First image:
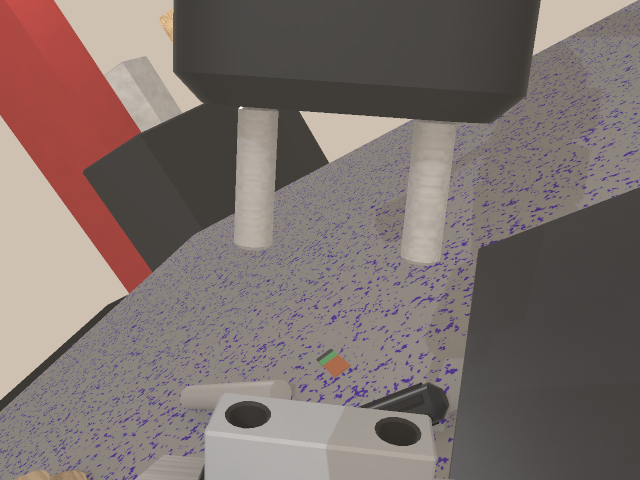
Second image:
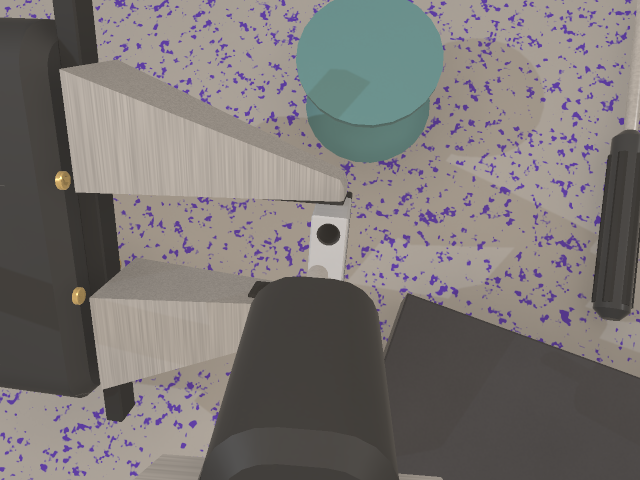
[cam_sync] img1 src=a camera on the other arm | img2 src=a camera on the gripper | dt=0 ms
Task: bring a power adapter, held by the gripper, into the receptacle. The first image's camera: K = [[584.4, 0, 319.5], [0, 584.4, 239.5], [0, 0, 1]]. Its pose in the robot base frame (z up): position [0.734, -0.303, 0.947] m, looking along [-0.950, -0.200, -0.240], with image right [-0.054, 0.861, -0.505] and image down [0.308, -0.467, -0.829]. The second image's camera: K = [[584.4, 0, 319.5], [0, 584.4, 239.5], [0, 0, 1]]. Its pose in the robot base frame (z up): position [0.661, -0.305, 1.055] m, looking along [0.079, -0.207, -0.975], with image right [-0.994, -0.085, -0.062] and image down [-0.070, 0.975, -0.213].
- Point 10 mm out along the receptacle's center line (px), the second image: [321, 287]
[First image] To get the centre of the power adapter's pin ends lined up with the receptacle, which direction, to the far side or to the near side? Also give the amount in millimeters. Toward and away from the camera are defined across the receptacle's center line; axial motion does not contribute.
0 mm
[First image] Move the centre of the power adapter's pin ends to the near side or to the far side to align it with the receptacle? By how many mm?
0 mm
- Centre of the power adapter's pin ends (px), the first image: [335, 253]
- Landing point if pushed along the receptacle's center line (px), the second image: [324, 269]
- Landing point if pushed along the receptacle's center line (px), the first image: [322, 424]
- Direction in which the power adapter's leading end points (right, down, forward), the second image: [0.03, -0.37, 0.93]
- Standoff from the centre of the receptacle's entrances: 23 mm
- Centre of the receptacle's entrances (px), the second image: [325, 269]
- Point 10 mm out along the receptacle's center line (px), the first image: [327, 351]
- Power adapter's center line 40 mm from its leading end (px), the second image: [303, 440]
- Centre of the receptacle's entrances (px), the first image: [322, 422]
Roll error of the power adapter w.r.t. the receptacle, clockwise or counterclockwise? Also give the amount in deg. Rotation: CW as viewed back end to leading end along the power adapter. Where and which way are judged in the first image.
Clockwise, 0.2°
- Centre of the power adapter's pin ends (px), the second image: [314, 313]
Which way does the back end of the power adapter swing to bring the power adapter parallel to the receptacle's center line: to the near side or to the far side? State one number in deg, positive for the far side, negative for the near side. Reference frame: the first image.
-3.9
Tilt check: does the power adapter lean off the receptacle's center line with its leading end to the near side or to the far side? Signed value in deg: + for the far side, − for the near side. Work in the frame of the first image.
-3.9
